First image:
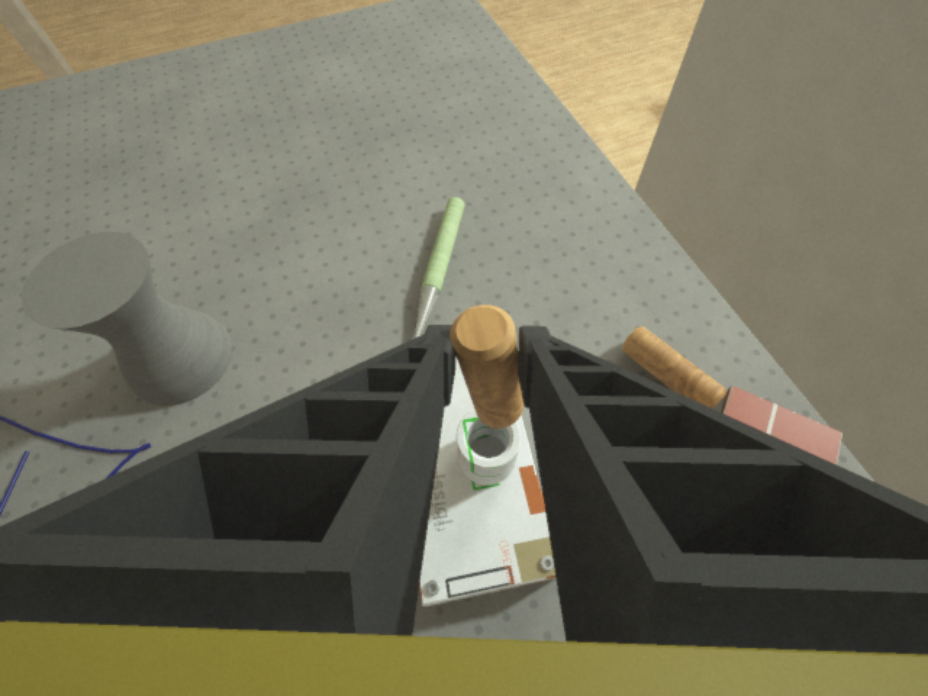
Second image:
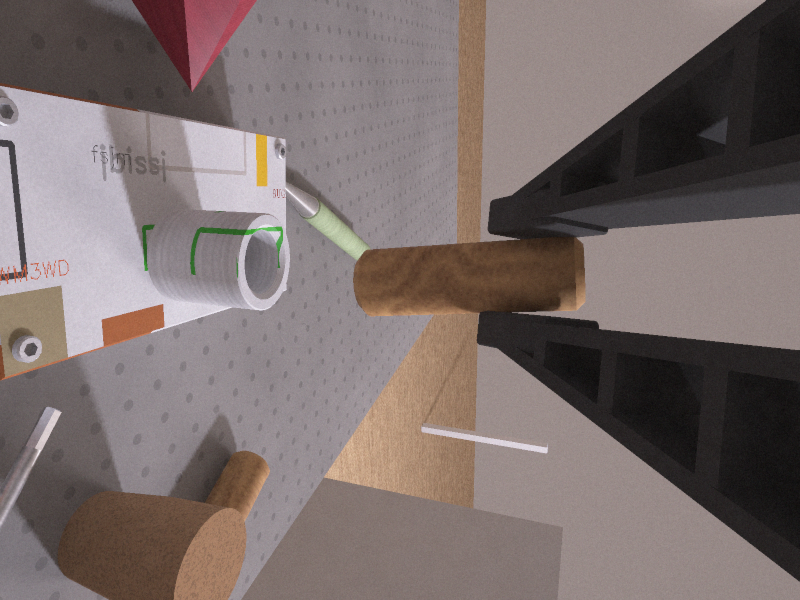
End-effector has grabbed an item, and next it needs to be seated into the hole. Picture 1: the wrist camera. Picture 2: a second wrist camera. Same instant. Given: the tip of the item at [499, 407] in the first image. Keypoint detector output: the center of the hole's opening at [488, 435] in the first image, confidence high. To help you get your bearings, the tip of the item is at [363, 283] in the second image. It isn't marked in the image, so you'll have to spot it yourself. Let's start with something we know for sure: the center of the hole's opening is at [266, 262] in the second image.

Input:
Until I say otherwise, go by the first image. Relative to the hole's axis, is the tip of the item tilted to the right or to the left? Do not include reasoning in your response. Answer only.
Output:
Right

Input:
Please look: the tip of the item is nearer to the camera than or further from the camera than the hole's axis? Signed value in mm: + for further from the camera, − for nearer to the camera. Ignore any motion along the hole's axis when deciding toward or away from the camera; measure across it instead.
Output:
1

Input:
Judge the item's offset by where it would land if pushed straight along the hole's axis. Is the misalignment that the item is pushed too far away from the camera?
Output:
Yes

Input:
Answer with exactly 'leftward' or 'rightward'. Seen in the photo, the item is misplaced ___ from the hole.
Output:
rightward
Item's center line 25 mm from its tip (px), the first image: [492, 377]
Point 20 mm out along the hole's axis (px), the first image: [489, 418]
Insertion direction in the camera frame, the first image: [0.02, 0.49, 0.87]
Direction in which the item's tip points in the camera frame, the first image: [0.15, 0.48, 0.86]
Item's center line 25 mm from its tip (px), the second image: [457, 278]
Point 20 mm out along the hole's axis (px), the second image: [332, 267]
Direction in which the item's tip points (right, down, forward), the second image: [-0.95, 0.04, 0.30]
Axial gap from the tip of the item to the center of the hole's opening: 29 mm
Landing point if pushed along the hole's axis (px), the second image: [266, 274]
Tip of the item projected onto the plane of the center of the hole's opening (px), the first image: [496, 433]

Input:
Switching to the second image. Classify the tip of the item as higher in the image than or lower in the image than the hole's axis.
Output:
Lower
